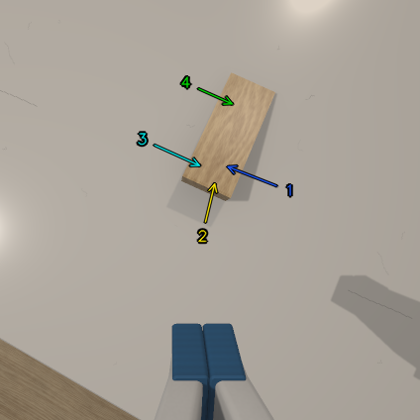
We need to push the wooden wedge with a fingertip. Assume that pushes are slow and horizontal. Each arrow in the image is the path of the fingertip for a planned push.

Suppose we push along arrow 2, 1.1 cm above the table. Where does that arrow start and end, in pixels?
From [205, 222] to [214, 183]

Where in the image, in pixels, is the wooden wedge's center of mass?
[223, 148]

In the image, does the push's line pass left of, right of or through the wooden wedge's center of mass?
Through it

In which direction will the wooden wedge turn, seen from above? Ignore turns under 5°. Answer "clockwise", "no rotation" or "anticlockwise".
no rotation
